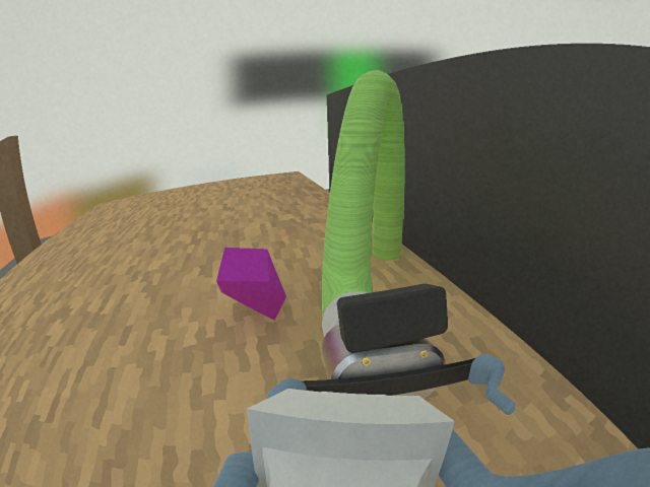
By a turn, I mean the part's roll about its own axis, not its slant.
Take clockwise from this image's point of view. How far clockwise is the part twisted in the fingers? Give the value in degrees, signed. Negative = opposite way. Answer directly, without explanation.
8
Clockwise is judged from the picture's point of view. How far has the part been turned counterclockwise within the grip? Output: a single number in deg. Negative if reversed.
-8
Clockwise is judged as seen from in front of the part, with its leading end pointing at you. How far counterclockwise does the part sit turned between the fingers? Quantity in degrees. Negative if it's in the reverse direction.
8
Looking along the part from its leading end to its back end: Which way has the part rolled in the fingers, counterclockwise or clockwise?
counterclockwise
